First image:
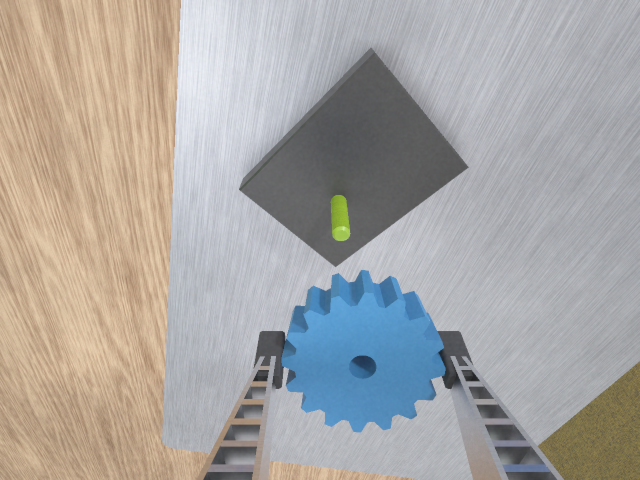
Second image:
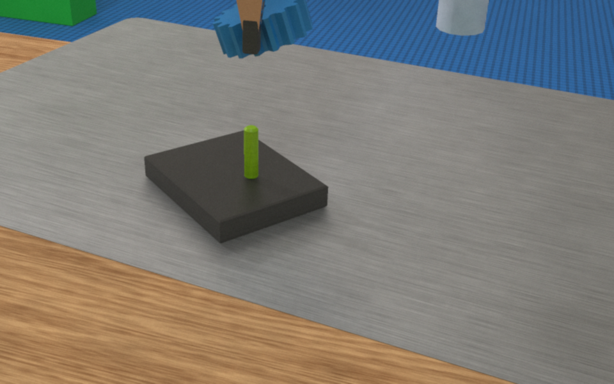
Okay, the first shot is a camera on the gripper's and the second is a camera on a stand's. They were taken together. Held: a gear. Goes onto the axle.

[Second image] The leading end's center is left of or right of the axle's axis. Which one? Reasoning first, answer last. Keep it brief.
Leading end at [267, 38], axle at [251, 127]
Gap along the axis ≈ 51.7 mm
Pushed straight on, it lands at [267, 125]
Its miss has a component of 15.8 px right
Scale that way ≈ 1.74 px/mm
Offset = 15.8 / 1.74 = 9.1 mm
Answer: right

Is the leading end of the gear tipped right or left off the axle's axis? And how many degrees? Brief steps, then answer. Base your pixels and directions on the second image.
Leading end at [267, 38]
10 mm back along its center line: [262, 21]
If it were straight, that would be at [268, 20]
The difference has a component of 5.7 px left
At about 1.87 px/mm, that's 5.7 / 1.87 = 3.0 mm
Its rear end leans asin(3.0 / 10) = 17° that way, so its leading end points right
Answer: 17 deg right

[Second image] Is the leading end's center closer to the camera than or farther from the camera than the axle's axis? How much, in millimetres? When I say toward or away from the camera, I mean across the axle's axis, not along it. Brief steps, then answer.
The second image: leading end at [267, 38], axle at [251, 127]
The first image: leading end at [359, 336], axle at [341, 235]
Let g be the gap along the axis, d the offset away from the second image's camera, and s the offset to the right in the second image
s ≈ 9.1 mm
In the second image it looks 48.0 mm out along the axis: 0.91 g + 0.42 d = 48.0
In the first image it looks 3.4 mm across the axis (right is positive): 1.0 d + 0.1 s = 3.4
Solving: g = 51.6 mm, d = 2.5 mm
Answer: 2.5 mm farther

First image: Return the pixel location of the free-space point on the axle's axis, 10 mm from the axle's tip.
[342, 248]

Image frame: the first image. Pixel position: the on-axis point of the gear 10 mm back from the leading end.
[361, 353]

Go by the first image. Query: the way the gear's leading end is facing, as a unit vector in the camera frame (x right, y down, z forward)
[0.05, -0.30, 0.95]

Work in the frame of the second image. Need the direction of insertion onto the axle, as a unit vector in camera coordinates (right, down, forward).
[-0.04, 0.87, 0.49]

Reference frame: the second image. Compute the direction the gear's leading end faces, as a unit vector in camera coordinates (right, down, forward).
[0.27, 0.84, 0.47]

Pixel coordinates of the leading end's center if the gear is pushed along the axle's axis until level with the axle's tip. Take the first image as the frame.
[349, 250]
